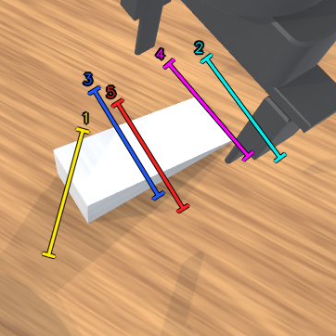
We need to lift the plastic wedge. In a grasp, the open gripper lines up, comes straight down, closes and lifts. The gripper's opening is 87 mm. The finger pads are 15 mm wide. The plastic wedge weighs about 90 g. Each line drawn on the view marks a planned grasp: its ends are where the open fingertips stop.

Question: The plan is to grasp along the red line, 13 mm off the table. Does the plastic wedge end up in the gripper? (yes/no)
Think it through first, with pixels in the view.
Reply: Open fingertips: [117, 103] and [183, 208]
Way in: clear.
The fingers overlap it by 11 mm from their tips.
Width at the pads: 41 mm
Once gripped, the pads press on it head-on.
Weight: about 90 g
Center of mass: [127, 161], 15 mm horizontally from the middle of where it's gripped
The pads can hold that.
Answer: yes
